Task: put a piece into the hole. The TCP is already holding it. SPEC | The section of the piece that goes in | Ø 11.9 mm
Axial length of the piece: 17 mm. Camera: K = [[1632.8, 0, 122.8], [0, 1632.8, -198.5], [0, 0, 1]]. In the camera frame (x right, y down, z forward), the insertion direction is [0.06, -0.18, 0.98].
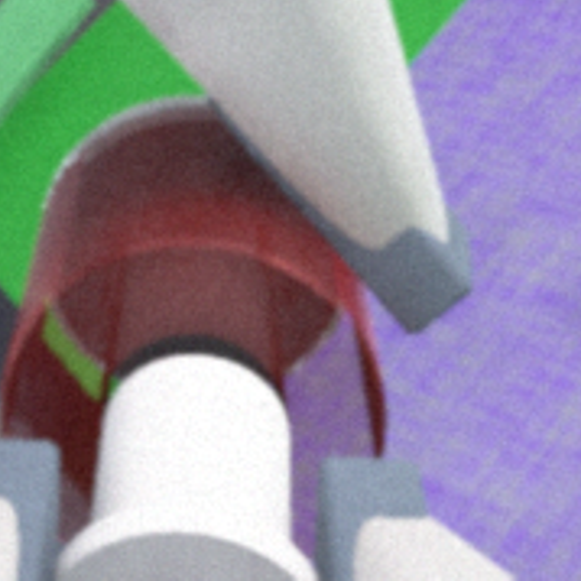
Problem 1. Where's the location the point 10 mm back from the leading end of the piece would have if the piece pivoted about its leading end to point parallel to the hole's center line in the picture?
(194, 528)

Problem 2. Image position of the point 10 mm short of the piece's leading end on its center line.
(189, 549)

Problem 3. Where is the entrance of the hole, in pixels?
(192, 422)

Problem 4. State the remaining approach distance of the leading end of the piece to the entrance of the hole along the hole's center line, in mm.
1.2 mm

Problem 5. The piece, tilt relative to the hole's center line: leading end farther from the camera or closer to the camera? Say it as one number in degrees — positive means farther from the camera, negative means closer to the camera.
-8.3

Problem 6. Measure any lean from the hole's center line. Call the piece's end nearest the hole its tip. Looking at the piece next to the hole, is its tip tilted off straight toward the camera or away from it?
Its tip is tilted off toward the camera.

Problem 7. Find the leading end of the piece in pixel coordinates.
(196, 433)

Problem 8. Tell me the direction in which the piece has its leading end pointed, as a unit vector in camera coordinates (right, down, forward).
[0.08, -0.32, 0.94]

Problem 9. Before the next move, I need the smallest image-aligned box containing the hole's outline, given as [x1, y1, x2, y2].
[96, 333, 288, 508]

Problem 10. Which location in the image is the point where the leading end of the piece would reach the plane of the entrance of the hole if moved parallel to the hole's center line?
(196, 423)
